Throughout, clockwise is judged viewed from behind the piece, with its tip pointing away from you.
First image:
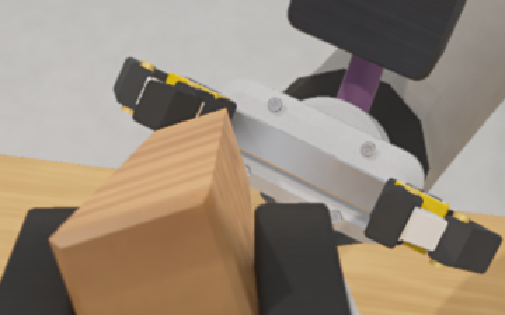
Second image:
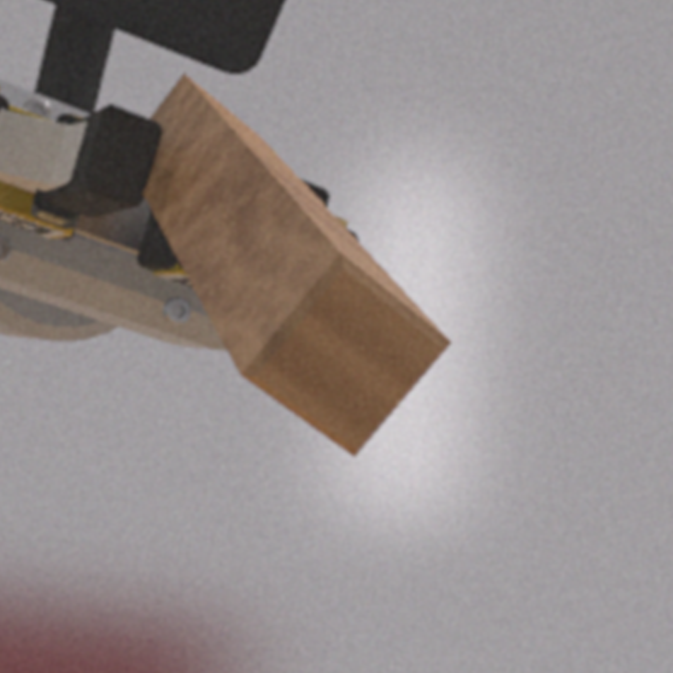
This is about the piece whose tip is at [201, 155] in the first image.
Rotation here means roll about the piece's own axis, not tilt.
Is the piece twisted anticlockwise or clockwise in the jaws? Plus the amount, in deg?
Anticlockwise, 17°
